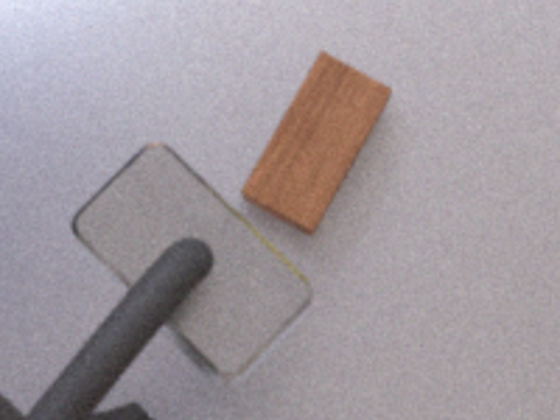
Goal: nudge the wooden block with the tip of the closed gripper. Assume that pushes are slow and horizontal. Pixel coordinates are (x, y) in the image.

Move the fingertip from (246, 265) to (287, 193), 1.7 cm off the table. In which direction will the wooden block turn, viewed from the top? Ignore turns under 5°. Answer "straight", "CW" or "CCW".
straight
